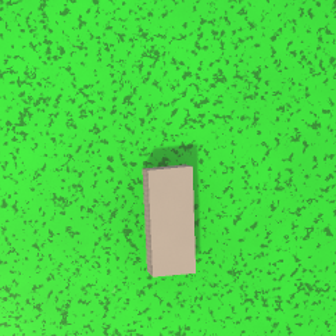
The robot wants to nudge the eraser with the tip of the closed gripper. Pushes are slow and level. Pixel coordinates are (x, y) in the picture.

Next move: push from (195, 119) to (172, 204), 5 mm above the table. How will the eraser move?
It slides along with almost no turn.
